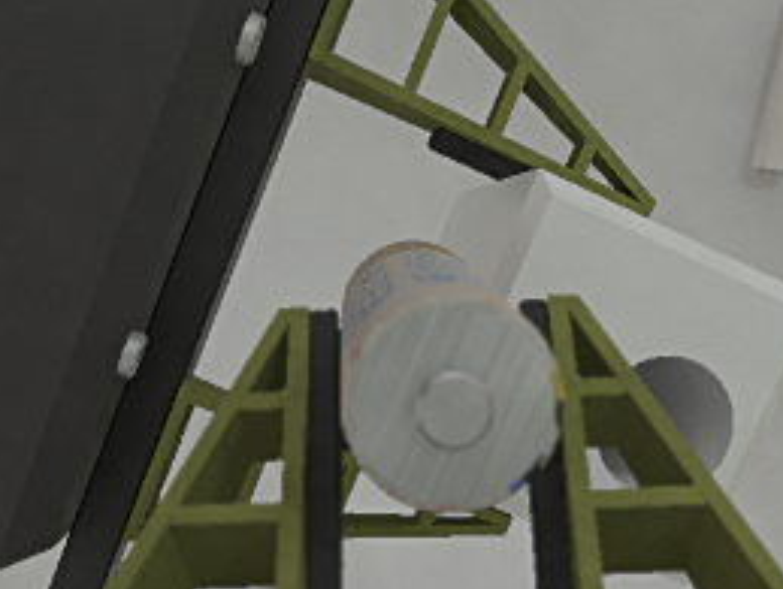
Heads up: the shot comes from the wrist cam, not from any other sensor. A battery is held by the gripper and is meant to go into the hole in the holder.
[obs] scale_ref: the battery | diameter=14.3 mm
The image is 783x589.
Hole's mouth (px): (664, 427)
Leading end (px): (411, 313)
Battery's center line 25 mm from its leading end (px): (427, 349)
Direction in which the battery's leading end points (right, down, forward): [-0.03, -0.33, 0.94]
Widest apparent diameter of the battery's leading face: 143 px
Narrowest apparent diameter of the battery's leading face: 140 px
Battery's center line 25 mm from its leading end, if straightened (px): (446, 326)
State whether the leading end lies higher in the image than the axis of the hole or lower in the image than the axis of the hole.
Higher
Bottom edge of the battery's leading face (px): (411, 383)
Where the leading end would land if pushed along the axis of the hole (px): (411, 312)
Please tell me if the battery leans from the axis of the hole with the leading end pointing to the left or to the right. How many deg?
4° right
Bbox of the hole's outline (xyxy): [595, 355, 733, 496]
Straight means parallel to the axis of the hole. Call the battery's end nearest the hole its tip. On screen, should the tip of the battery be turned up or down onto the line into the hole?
down
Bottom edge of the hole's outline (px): (661, 496)
